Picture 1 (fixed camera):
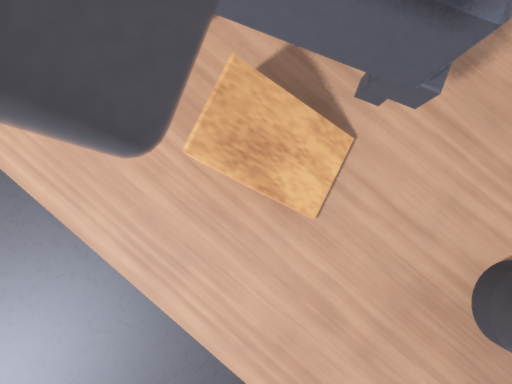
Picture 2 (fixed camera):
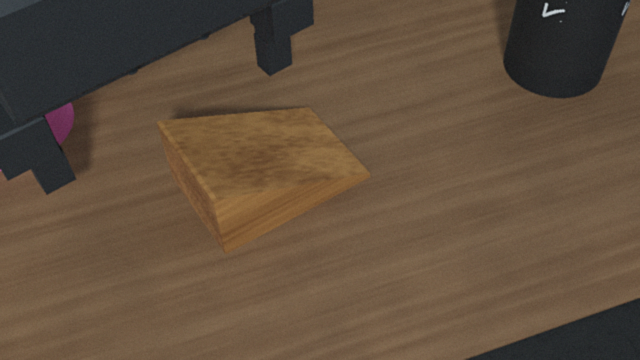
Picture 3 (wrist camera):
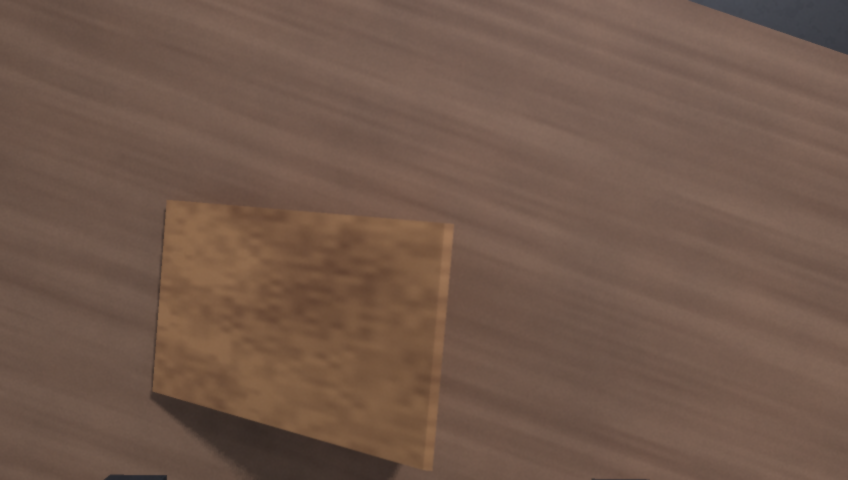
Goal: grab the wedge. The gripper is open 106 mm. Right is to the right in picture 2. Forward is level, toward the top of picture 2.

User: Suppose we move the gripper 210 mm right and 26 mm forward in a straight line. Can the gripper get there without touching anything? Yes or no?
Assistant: No
